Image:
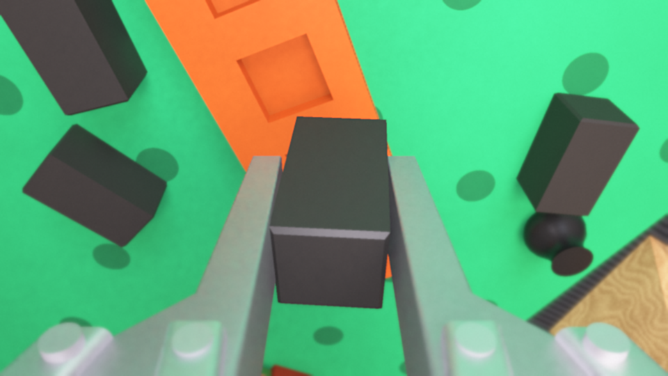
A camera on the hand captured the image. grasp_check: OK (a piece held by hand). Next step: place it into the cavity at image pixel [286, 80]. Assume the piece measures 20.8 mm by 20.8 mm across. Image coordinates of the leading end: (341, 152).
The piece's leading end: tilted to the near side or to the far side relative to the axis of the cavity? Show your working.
Leading end at (341, 152)
30 mm back along its center line: (332, 239)
If it were straight, that would be at (348, 234)
The difference has a component of 5.2 px to the far side
At about 3.81 px/mm, that's 5.2 / 3.81 = 1.4 mm
Its back end leans asin(1.4 / 30) = 3° that way, so its leading end points to the near side
So: near side
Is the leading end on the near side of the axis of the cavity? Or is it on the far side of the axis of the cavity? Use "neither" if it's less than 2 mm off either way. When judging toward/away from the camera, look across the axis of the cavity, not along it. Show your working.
Leading end at (341, 152), cavity at (286, 80)
Gap along the axis ≈ 40.3 mm
Pushed straight in, it lands at (335, 84)
Its miss has a component of 2.4 px to the far side
Scale that way ≈ 3.0 px/mm
Offset = 2.4 / 3.0 = 0.8 mm
So: neither
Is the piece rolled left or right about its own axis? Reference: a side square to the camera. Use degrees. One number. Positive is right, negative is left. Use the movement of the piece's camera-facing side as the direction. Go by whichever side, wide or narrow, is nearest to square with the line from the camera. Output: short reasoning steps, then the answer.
Across its leading end, its midline runs from (302, 151) to (379, 154)
Square to the camera, that would run from (302, 148) to (379, 156)
So it's rolled about 4° left
So: -4
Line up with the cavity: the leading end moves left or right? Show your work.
Leading end at (341, 152), cavity at (286, 80)
Gap along the axis ≈ 40.3 mm
Pushed straight in, it lands at (335, 84)
Its miss has a component of 48.8 px right
Scale that way ≈ 3.2 px/mm
Offset = 48.8 / 3.2 = 15.2 mm
So: left
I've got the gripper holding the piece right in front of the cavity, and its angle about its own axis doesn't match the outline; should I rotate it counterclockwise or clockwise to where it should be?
Rotate it 20° counterclockwise.
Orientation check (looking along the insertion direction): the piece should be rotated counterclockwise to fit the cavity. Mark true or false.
True
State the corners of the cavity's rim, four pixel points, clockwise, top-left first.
(236, 60), (306, 33), (333, 99), (268, 123)
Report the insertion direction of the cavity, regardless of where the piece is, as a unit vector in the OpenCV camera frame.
[-0.04, -0.59, 0.80]
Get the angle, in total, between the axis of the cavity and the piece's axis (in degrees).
6
